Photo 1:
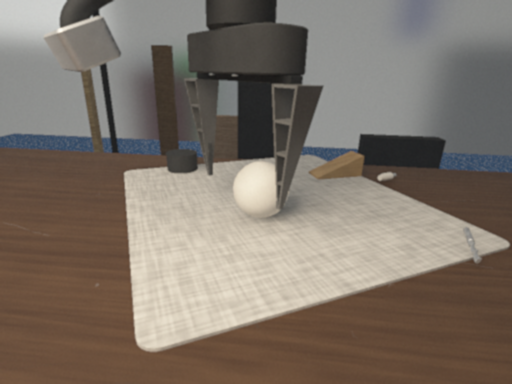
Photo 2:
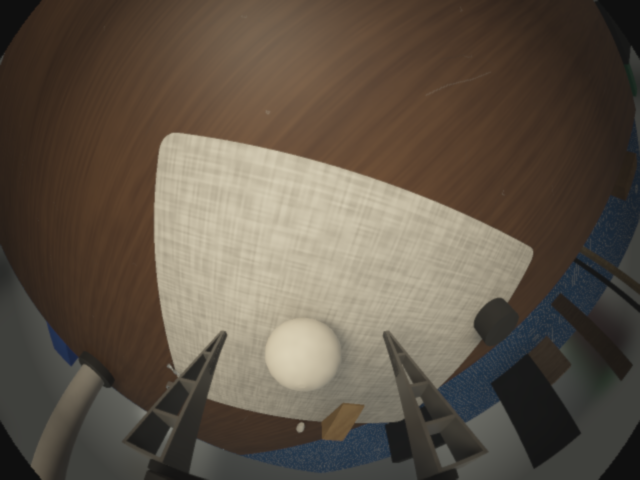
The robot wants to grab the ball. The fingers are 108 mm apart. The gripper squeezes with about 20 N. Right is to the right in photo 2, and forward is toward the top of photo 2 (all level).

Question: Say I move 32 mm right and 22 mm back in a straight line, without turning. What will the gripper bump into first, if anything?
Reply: The ball
